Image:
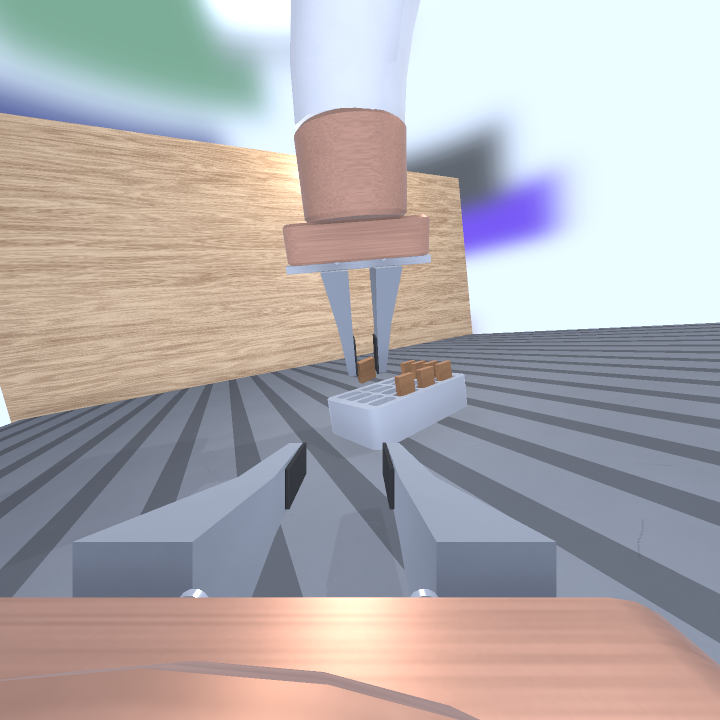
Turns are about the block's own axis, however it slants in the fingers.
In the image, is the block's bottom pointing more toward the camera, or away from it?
away

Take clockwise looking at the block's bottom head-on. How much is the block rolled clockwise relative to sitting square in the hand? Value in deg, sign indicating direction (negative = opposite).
31
